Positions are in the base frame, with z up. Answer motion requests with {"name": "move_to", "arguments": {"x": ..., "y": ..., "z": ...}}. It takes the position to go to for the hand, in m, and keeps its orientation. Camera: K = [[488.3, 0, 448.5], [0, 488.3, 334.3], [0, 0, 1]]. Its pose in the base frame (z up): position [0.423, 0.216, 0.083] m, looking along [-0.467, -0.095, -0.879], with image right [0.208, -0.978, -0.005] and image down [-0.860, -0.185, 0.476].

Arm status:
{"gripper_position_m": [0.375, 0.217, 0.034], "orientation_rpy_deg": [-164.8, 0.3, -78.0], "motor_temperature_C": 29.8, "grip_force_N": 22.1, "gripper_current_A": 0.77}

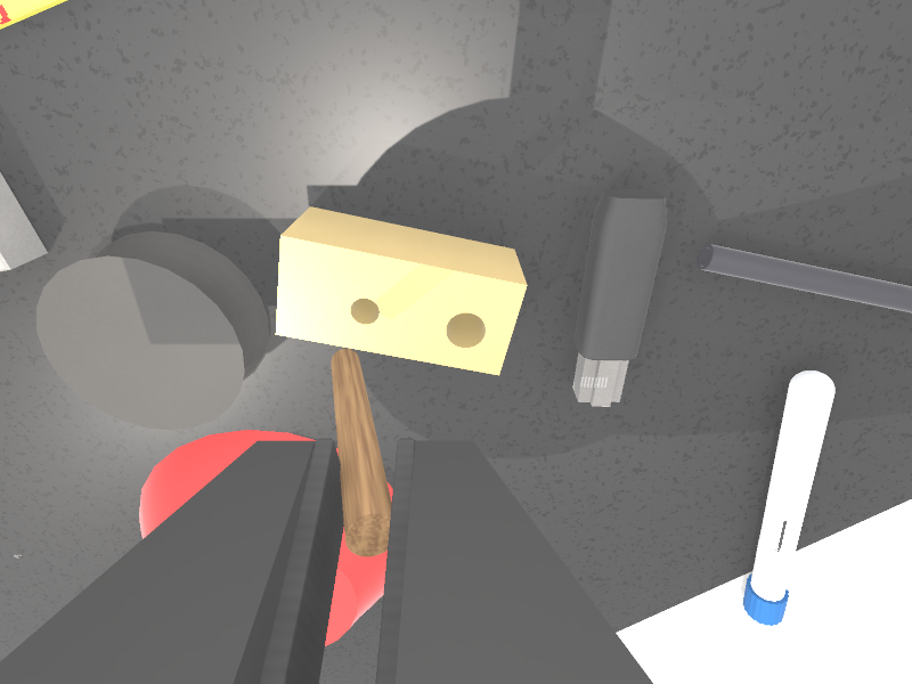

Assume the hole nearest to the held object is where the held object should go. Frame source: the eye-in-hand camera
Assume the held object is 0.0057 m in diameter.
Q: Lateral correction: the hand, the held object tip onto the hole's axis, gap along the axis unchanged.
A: {"name": "move_to", "arguments": {"x": 0.382, "y": 0.216, "z": 0.034}}

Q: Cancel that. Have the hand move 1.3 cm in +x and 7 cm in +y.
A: {"name": "move_to", "arguments": {"x": 0.388, "y": 0.287, "z": 0.034}}
